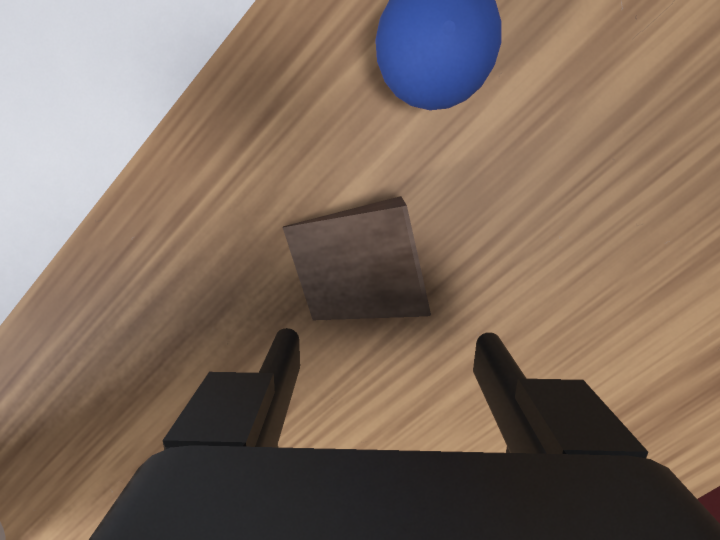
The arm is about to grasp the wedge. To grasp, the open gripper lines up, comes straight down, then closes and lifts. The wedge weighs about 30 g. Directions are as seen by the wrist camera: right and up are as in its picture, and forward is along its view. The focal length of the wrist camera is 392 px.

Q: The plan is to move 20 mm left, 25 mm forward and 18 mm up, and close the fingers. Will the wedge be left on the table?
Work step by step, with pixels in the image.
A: Open fingertips: [266, 302] and [415, 305]
Their height above the table: 18 mm
Way in: a finger hits the wedge at [431, 314].
Answer: Yes.

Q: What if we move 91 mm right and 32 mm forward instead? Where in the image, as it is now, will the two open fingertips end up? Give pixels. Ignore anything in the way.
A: [493, 336] and [638, 339]
